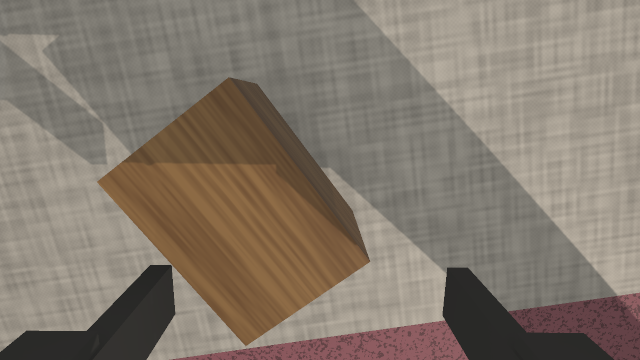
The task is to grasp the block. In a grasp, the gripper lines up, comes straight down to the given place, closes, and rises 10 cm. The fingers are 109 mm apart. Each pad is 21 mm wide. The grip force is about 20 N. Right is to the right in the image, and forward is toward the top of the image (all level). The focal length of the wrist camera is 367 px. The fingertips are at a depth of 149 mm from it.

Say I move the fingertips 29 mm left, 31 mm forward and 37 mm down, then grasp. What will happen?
It's held firmly, and lifts cleanly.

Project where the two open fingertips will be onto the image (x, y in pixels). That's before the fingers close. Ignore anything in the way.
(137, 191) and (363, 194)

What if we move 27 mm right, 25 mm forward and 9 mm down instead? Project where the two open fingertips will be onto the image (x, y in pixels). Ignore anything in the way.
(242, 221) and (504, 224)

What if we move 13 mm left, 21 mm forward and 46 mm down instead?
(177, 205) and (389, 207)

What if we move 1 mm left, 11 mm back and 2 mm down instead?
(177, 309) and (438, 311)
